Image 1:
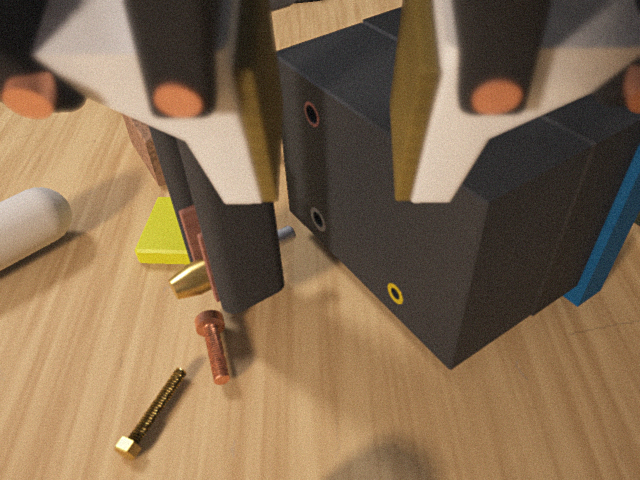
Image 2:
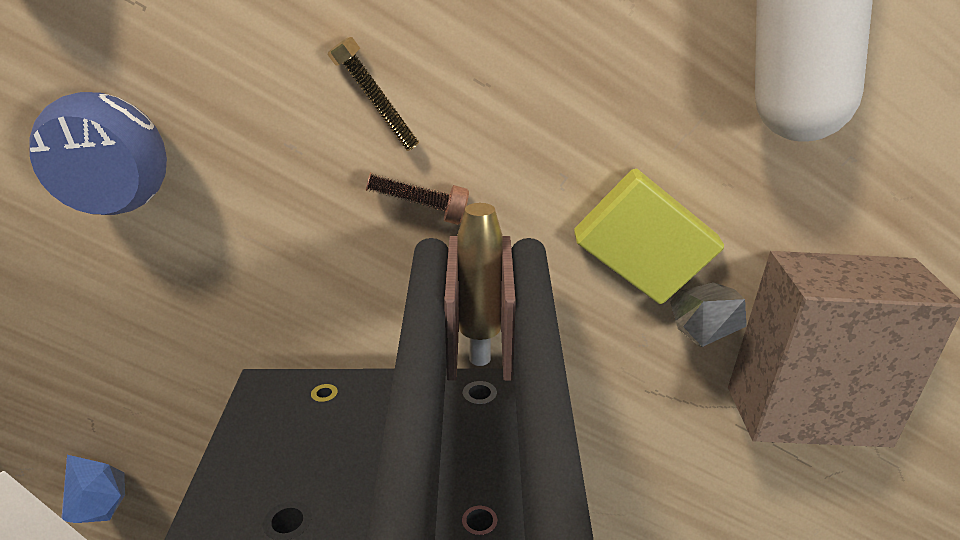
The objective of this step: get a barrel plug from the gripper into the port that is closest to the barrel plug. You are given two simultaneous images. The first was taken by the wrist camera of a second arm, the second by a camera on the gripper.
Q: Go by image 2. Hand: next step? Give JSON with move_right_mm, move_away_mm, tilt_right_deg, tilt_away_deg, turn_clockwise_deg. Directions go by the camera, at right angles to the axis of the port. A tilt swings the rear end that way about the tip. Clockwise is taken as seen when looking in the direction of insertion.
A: {"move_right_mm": -0.1, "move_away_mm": -0.1, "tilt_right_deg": 0, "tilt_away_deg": 0, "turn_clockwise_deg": 0}
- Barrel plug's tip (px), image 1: (292, 231)
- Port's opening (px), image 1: (318, 219)
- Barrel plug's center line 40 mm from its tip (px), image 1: (185, 283)
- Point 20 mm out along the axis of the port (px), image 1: (268, 243)
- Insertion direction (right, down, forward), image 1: [0.82, -0.42, 0.38]
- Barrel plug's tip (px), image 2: (480, 361)
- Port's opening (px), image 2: (479, 392)
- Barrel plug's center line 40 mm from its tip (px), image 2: (480, 225)
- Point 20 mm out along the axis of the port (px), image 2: (479, 331)
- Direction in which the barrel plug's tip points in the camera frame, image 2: [0.00, 0.86, 0.51]
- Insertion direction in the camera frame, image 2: [0.00, 0.86, 0.51]
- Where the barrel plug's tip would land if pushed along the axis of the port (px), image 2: (480, 392)
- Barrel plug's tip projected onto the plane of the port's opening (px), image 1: (317, 219)
